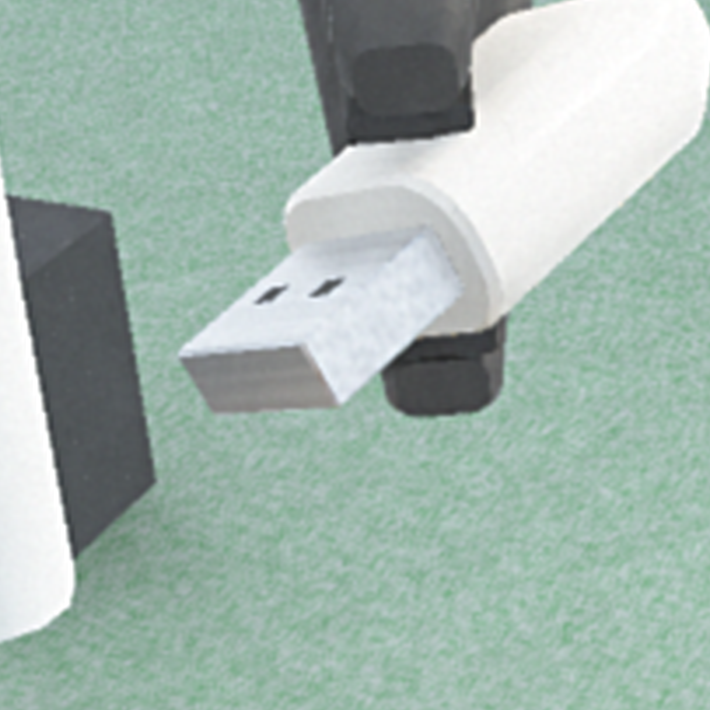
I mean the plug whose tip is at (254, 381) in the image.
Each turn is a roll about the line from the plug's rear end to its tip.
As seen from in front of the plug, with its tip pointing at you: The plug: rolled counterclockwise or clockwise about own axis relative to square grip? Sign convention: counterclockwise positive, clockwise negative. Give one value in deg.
26.2
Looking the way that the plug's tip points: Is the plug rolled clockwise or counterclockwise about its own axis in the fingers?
clockwise
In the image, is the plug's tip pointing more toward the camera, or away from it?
toward
